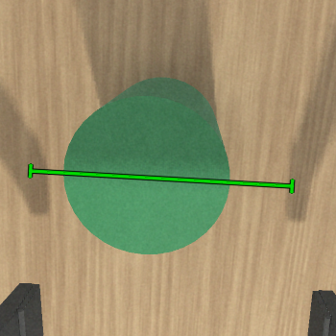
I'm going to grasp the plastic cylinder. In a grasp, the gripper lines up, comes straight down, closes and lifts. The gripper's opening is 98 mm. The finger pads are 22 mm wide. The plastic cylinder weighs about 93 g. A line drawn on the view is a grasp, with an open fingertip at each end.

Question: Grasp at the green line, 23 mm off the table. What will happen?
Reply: It's held firmly, and lifts cleanly.
